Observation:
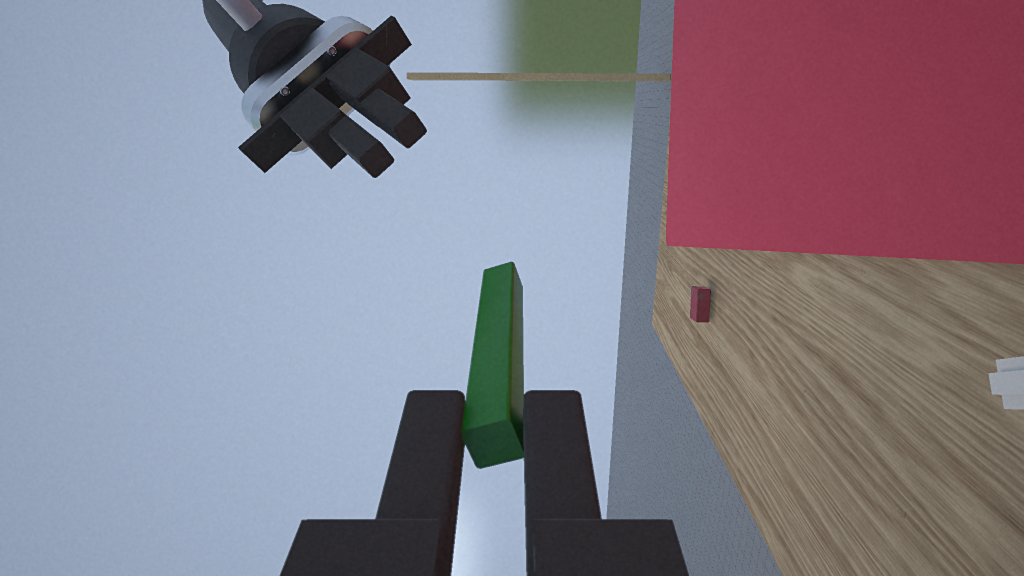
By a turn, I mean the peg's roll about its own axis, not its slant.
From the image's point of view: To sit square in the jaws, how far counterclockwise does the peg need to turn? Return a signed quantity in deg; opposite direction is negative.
-18
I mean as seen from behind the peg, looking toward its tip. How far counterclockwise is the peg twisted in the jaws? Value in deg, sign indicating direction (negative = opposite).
18
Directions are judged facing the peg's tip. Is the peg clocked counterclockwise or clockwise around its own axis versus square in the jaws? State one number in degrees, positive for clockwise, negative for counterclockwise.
18
